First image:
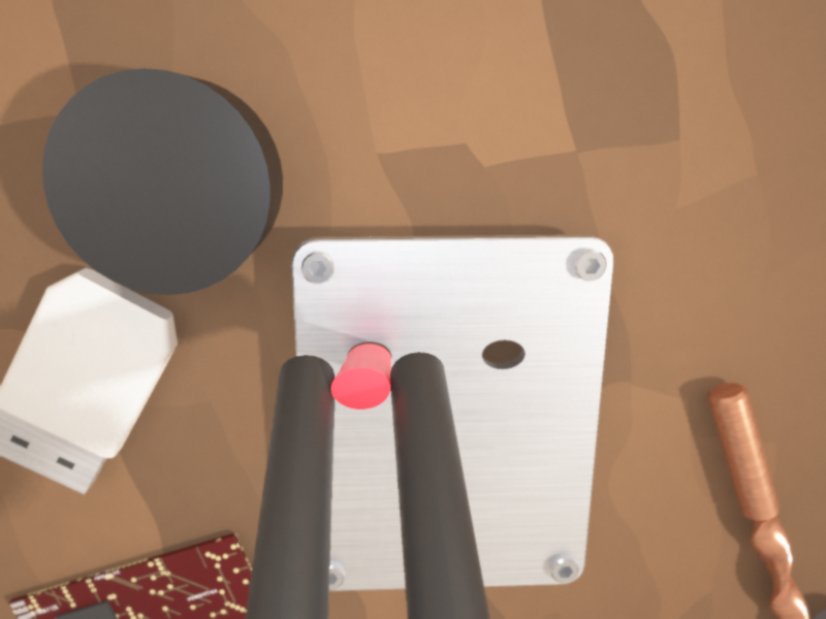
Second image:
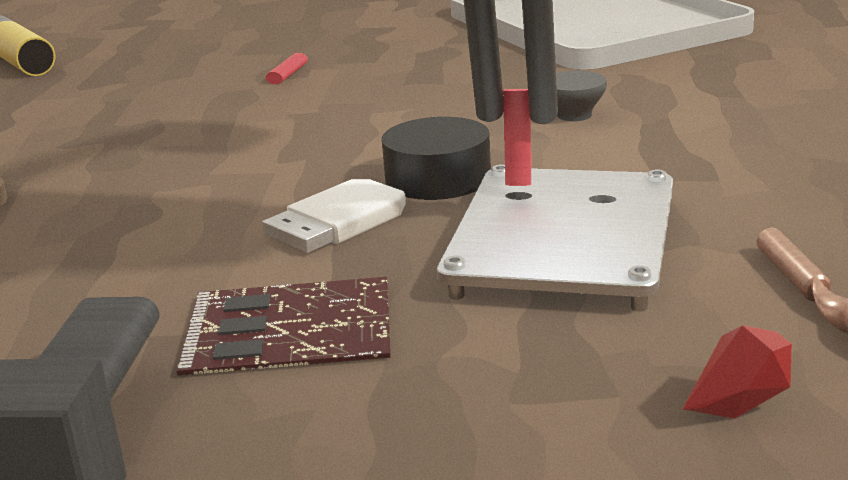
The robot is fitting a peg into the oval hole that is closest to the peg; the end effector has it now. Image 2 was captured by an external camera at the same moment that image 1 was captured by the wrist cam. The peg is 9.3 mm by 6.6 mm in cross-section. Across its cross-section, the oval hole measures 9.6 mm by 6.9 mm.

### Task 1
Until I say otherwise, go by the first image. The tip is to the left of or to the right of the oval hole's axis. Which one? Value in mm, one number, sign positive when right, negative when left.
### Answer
-0.1

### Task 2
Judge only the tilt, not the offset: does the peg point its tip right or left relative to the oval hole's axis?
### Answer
Right

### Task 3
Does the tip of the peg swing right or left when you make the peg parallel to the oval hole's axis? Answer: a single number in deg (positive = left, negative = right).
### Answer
2

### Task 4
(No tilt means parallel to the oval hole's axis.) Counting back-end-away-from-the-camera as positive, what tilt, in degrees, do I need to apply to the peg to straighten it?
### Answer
13 degrees

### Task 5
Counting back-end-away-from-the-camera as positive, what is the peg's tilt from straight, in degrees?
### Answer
-13 degrees
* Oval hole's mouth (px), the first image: (369, 356)
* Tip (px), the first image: (368, 359)
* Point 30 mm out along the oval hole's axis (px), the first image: (368, 419)
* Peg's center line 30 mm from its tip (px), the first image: (361, 385)
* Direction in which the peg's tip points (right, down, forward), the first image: [-0.01, -0.06, 1.00]
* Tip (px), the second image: (518, 184)
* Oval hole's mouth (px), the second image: (518, 195)
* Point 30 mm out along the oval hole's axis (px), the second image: (515, 114)
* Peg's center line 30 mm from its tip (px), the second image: (516, 97)
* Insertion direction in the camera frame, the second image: [0.07, 0.90, 0.43]
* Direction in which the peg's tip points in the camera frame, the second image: [0.04, 0.98, 0.22]
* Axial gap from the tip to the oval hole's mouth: 3.9 mm
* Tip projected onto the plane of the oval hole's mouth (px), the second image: (518, 194)
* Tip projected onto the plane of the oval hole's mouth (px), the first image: (369, 353)

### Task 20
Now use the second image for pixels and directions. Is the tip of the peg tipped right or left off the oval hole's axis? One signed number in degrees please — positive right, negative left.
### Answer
-1
